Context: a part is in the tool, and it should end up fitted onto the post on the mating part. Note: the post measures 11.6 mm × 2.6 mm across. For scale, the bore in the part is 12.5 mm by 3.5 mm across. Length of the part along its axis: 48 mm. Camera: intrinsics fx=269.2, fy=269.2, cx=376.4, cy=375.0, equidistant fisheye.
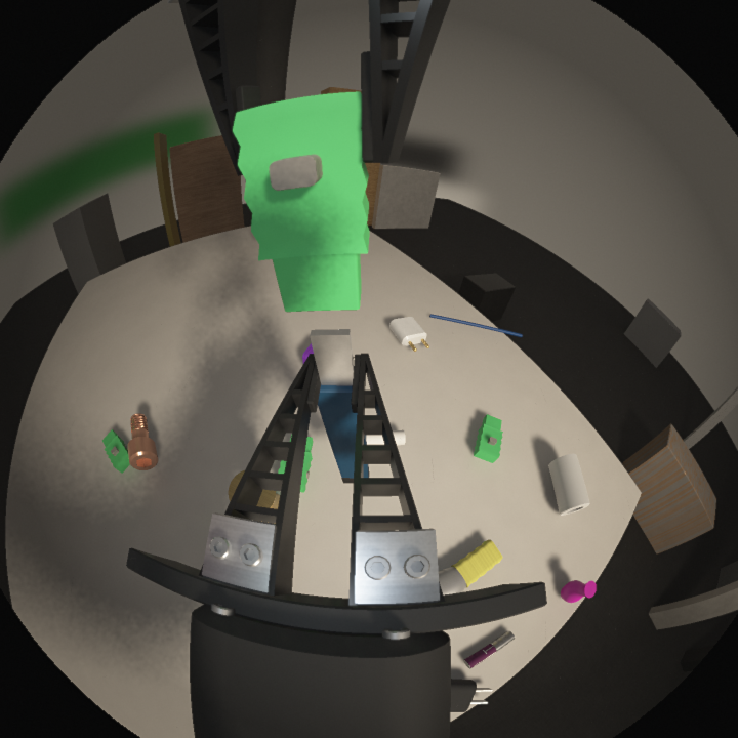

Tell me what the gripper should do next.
It's lined up and straight, so guide it straight on.

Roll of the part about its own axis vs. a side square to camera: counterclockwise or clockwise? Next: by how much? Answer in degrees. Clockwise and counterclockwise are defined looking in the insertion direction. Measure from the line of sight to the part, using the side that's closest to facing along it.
Clockwise, 13 deg

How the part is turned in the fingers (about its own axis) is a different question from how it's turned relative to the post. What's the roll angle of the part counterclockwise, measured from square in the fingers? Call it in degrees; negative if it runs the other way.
21
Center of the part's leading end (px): (324, 299)
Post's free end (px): (329, 332)
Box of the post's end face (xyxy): [309, 329, 350, 335]
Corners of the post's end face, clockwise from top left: (311, 329), (350, 329), (349, 334), (309, 335)
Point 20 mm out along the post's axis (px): (321, 270)
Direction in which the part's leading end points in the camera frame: [0.00, 0.64, 0.77]
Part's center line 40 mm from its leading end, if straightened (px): (306, 139)
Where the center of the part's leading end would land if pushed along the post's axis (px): (329, 333)
